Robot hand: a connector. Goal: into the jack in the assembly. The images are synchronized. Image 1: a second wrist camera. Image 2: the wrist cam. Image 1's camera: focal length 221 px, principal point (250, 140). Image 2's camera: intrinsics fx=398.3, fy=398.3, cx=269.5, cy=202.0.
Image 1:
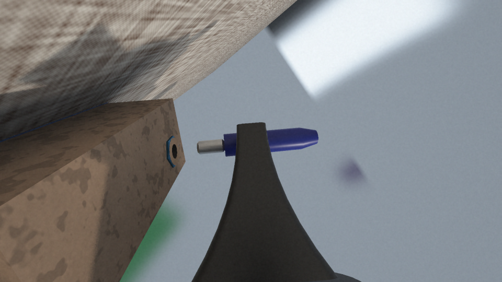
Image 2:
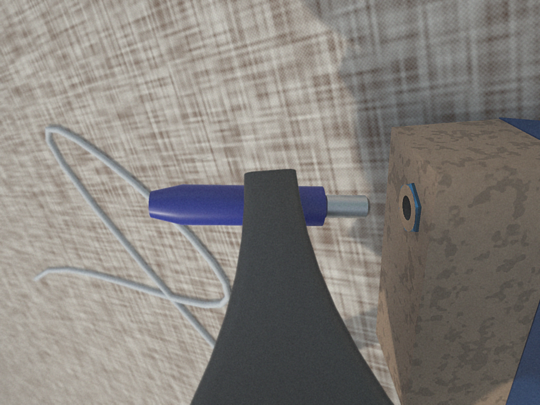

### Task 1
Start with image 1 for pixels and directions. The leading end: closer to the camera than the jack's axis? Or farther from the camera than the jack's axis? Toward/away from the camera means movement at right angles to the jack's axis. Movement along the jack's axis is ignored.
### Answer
farther
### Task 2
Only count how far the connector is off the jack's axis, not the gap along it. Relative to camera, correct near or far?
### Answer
Near
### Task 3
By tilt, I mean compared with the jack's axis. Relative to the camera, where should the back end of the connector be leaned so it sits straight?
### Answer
Toward the camera
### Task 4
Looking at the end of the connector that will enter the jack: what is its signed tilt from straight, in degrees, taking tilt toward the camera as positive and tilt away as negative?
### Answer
6.6°
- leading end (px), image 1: (197, 147)
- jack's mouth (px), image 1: (174, 151)
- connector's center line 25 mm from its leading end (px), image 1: (257, 142)
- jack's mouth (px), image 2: (406, 208)
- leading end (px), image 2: (367, 206)
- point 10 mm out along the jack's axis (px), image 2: (364, 211)
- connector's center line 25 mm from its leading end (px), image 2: (262, 205)
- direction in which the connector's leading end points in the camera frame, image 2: [1.00, 0.01, 0.07]
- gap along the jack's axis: 9 mm
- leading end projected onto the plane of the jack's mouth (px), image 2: (406, 203)
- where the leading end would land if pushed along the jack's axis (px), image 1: (175, 149)
